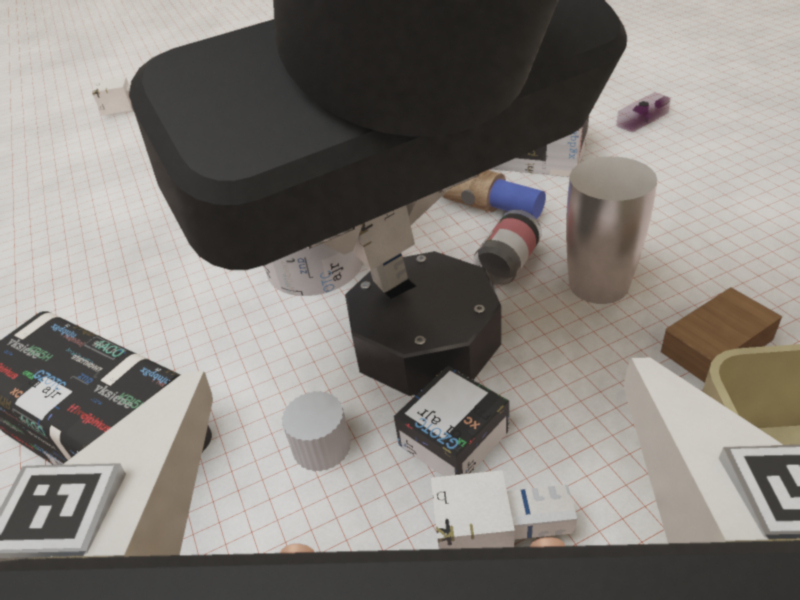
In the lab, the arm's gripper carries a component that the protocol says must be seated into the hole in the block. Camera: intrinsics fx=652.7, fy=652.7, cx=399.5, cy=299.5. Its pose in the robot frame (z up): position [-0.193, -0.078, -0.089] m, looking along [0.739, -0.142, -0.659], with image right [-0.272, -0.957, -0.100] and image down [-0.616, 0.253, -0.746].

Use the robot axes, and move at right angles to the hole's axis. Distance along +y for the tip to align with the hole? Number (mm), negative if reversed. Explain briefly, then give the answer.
Move right ≈ 2.5 mm, along [-0.18, -0.98, 0.00]
Move farther from the camera ≈ 1.3 mm, along [0.98, -0.18, 0.00]
y: 2.5 × -0.98 + 1.3 × -0.18 = -2.7 mm
=> -2.7
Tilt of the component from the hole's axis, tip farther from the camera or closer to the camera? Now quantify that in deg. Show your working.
If it were straight, the component would be seen about 51° from end-on
It's seen about 46° from end-on
Its rear end leans 51 - 46 = 5° closer to the camera, so its tip points farther from the camera
=> Farther, 5°
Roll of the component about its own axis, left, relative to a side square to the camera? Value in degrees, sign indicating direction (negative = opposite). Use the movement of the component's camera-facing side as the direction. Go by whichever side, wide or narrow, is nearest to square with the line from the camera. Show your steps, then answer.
Across its tip, its midline runs from (379, 287) to (402, 273)
Square to the camera, that would run from (377, 284) to (403, 276)
So it's rolled about 21° right
=> -21
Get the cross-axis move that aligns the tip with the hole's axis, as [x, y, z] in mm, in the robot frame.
[0.8, -2.7, 0.0]
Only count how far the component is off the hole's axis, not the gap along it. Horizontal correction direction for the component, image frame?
right
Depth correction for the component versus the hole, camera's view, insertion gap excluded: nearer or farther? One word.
farther
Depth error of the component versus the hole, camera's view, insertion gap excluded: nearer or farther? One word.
nearer
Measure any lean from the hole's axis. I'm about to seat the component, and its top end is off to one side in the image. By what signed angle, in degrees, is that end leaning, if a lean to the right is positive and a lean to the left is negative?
-5°
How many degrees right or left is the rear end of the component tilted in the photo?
5° left.
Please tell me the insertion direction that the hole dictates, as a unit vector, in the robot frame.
[0.00, 0.00, -1.00]
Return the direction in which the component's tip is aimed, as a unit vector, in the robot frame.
[0.06, -0.11, -0.99]
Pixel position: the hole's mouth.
(397, 286)
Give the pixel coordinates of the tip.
(390, 280)
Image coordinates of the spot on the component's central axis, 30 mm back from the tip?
(375, 225)
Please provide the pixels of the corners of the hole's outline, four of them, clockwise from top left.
(379, 287), (404, 275), (415, 286), (391, 298)
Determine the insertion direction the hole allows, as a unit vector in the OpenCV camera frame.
[0.10, 0.75, 0.66]
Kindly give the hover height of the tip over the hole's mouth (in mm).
4.8 mm
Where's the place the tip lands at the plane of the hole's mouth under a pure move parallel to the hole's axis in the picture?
(392, 289)
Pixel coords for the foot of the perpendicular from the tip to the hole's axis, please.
(396, 277)
